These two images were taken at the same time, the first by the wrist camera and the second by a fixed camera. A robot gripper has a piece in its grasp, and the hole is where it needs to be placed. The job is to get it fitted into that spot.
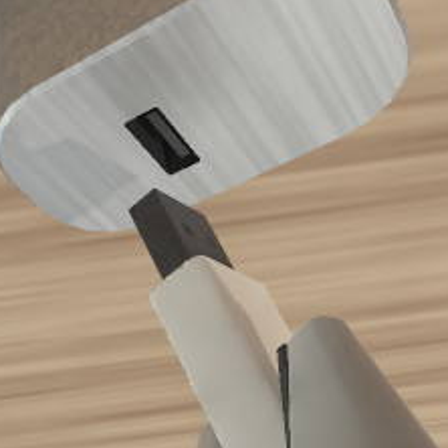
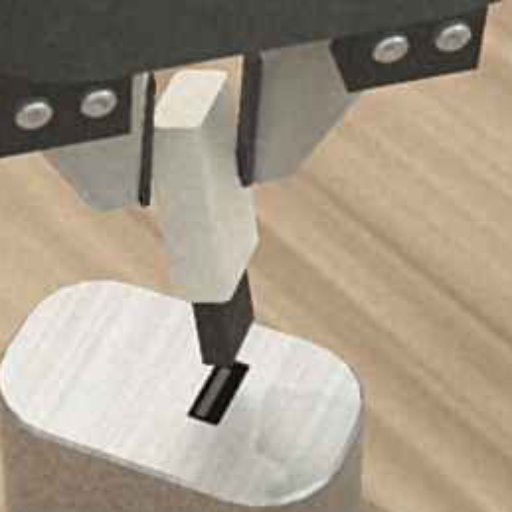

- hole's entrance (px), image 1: (163, 142)
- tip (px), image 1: (167, 212)
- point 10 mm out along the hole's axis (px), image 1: (173, 203)
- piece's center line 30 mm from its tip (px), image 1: (274, 416)
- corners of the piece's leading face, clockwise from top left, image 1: (126, 209), (153, 186), (205, 214), (178, 235)
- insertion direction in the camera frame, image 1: [-0.09, -0.86, 0.50]
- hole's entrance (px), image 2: (218, 390)
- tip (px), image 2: (228, 341)
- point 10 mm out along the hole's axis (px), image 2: (218, 343)
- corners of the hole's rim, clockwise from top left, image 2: (219, 355), (251, 365), (217, 426), (185, 416)
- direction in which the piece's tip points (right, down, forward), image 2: [0.17, 0.86, 0.48]
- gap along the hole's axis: 10 mm
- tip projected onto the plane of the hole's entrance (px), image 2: (228, 390)
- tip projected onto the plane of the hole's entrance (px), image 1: (156, 149)

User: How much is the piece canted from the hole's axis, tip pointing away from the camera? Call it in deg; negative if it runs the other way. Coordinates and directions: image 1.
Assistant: -4.2

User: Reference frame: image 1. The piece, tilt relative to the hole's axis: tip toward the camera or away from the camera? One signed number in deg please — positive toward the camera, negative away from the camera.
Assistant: 4.2

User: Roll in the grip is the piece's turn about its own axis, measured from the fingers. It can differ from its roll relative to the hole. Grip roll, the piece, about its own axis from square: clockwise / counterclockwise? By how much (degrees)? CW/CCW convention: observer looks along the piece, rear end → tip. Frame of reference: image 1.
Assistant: clockwise, 32.1 degrees

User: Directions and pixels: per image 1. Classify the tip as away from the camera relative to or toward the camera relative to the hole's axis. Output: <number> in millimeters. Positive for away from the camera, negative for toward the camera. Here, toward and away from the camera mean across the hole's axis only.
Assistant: 1

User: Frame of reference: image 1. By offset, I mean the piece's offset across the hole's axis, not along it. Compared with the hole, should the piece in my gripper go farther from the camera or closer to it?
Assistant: It should go closer to the camera.

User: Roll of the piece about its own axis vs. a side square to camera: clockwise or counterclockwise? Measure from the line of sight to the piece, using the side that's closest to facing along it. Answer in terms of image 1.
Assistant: counterclockwise

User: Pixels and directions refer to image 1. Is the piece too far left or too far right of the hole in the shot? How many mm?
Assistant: Left, 1 mm

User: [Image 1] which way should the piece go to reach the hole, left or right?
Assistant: right

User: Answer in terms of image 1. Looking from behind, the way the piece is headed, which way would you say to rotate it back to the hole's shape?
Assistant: Clockwise.

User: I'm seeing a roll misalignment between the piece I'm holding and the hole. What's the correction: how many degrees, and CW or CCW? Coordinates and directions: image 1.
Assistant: 8.2° CW
